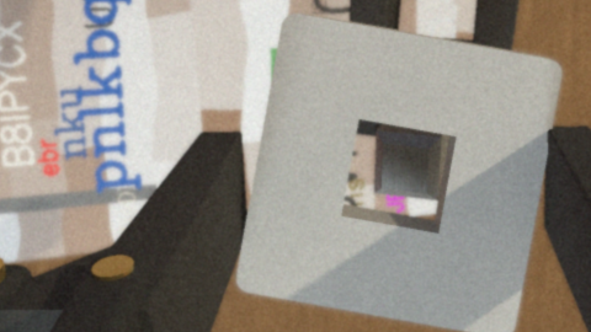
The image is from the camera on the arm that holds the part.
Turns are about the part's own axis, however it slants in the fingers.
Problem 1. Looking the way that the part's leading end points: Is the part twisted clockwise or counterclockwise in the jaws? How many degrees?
12 degrees clockwise
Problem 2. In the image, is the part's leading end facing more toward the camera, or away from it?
away
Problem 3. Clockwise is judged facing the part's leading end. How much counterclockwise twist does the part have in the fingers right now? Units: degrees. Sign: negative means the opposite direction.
12
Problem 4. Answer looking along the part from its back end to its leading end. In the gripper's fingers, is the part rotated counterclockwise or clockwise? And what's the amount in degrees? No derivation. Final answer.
12 degrees clockwise
